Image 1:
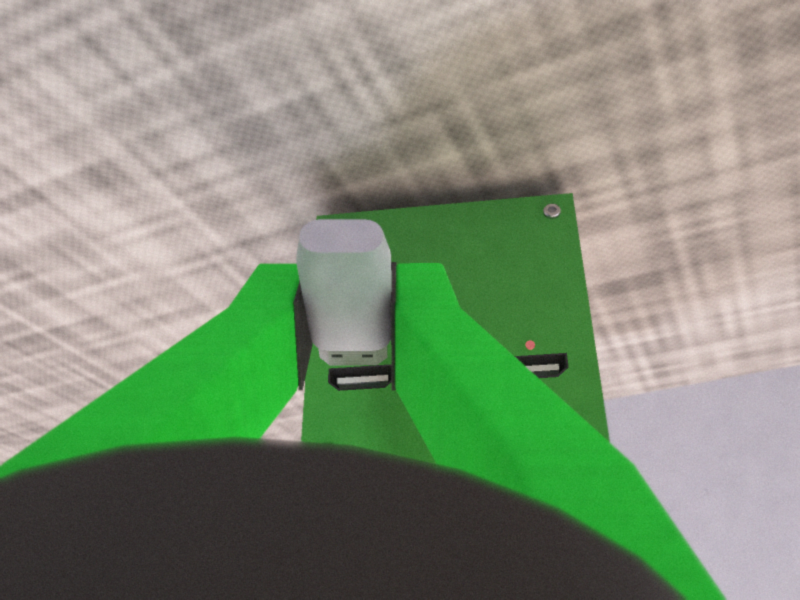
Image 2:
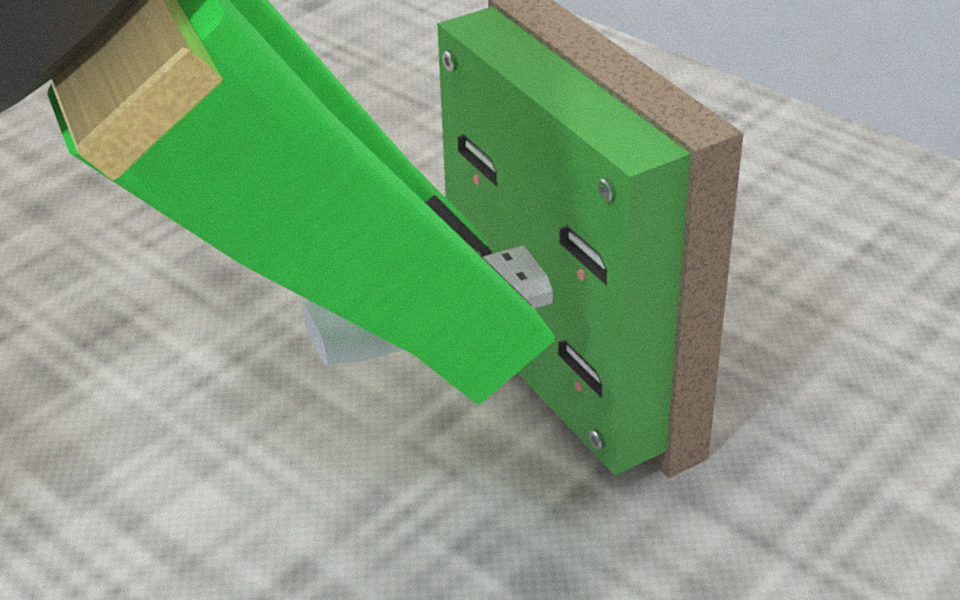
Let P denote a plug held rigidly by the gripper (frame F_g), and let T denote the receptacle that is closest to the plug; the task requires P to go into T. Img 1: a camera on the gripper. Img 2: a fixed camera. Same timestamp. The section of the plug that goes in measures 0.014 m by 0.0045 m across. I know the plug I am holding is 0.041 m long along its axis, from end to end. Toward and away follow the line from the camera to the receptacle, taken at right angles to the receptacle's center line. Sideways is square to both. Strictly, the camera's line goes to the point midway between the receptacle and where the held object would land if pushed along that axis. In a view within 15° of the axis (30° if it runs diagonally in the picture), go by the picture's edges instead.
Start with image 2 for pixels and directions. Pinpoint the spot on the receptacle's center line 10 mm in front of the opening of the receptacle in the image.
x=536, y=270

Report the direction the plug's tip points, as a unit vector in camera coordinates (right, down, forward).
[0.92, -0.27, 0.29]

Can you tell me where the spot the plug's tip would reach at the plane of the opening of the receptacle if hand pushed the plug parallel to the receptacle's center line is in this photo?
x=582, y=251

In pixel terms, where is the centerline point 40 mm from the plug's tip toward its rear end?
x=321, y=331

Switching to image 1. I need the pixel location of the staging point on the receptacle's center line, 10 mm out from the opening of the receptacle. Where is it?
x=353, y=356

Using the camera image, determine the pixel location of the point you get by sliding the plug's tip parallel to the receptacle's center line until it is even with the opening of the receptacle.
x=362, y=377

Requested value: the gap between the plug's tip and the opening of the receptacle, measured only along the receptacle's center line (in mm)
9.9 mm

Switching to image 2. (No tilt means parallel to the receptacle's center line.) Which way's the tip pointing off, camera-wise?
Toward the camera.

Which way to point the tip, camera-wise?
Away from the camera.

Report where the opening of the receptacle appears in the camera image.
x=582, y=251

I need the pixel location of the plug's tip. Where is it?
x=536, y=270

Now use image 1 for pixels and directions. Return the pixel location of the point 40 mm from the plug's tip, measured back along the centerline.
x=341, y=240

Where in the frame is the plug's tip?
x=353, y=356

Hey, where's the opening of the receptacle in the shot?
x=361, y=377

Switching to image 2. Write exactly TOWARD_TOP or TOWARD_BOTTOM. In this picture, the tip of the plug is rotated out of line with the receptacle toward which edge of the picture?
TOWARD_BOTTOM

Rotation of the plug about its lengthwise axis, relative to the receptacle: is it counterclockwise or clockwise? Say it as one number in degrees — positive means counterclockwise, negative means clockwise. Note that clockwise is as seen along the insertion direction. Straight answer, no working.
0
